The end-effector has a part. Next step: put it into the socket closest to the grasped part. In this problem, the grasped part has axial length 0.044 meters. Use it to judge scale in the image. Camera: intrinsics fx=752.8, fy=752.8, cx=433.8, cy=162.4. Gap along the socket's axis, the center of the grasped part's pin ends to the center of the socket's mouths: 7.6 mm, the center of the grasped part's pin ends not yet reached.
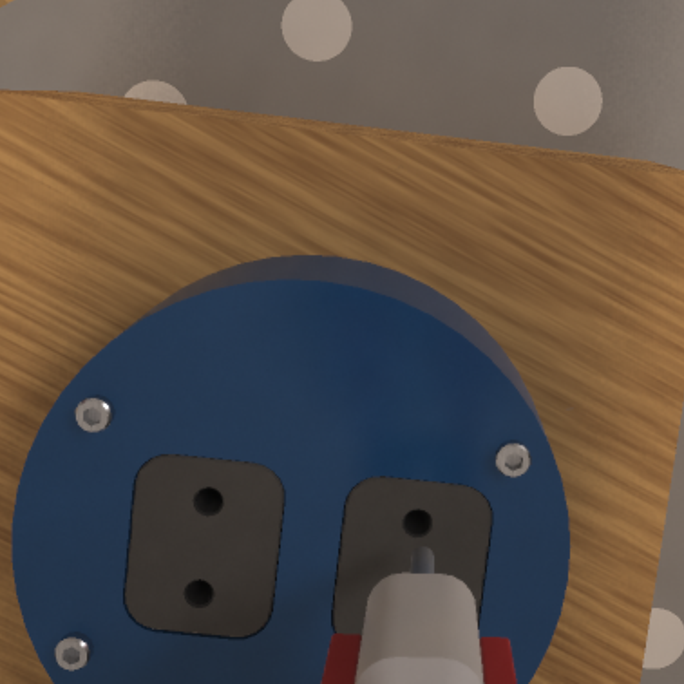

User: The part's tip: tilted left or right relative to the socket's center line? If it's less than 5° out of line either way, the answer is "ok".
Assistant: ok
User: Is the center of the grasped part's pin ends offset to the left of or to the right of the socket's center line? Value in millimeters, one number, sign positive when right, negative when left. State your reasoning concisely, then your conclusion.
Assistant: Tip at (421, 608), socket at (411, 569)
Gap along the axis ≈ 7.6 mm
Pushed straight in, it lands at (421, 582)
Its miss has a component of 9.4 px right
Scale that way ≈ 5.07 px/mm
Offset = 9.4 / 5.07 = 1.9 mm
Final answer: 1.9
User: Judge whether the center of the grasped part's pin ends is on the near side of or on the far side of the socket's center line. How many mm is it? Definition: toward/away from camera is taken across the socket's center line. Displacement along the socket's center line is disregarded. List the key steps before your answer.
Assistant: Tip at (421, 608), socket at (411, 569)
Gap along the axis ≈ 7.6 mm
Pushed straight in, it lands at (421, 582)
Its miss has a component of 13.4 px to the far side
Scale that way ≈ 4.81 px/mm
Offset = 13.4 / 4.81 = 2.8 mm
Final answer: far side, 2.8 mm
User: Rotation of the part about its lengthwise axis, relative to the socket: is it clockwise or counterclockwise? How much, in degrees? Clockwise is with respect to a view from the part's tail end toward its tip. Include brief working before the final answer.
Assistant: Across its tip, its midline runs from (410, 608) to (432, 608)
Matched to the socket, that would run from (410, 606) to (432, 609)
So it's rolled about 5° counterclockwise
Final answer: counterclockwise, 5°
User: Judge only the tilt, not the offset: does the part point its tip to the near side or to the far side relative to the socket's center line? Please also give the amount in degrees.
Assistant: far side, 7°
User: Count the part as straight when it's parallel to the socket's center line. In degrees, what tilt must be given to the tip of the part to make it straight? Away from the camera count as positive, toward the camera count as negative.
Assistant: -7°
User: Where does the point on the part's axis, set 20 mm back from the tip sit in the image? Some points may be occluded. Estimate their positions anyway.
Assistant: (419, 678)
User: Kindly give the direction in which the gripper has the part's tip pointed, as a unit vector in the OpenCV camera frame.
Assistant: [0.00, 0.03, 1.00]
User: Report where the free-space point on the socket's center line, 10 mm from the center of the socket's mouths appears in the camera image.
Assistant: (411, 603)
